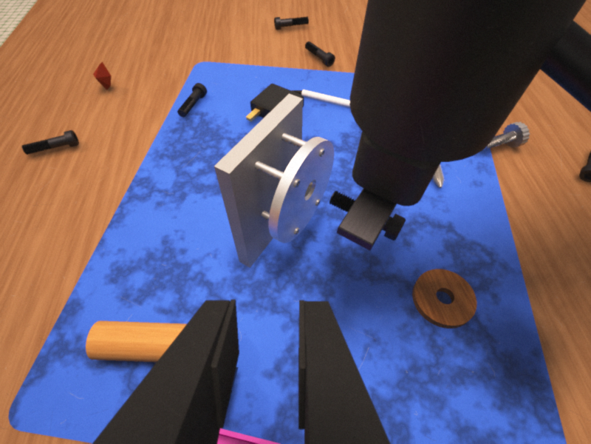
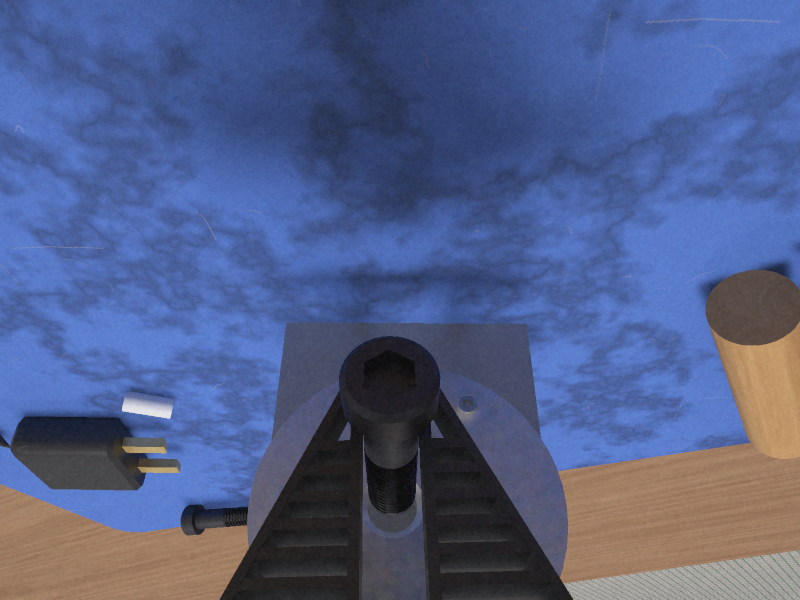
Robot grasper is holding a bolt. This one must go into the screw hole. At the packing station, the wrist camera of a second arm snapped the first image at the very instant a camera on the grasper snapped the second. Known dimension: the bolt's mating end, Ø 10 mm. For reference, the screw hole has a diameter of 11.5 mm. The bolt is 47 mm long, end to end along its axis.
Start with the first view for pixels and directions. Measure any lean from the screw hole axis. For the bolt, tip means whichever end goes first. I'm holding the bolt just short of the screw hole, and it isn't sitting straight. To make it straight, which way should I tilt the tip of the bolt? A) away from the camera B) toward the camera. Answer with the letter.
A
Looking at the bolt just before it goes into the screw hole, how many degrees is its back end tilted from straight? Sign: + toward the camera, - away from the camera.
-2°
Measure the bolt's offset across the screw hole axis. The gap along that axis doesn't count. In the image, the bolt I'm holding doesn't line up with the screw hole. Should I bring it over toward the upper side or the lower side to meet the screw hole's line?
lower
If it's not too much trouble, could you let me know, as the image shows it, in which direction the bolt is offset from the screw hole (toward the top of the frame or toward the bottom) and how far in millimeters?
Toward the top of the frame, 2 mm
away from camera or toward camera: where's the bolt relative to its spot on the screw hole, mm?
toward camera, 3 mm
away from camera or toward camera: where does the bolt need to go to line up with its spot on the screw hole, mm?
away from camera, 3 mm
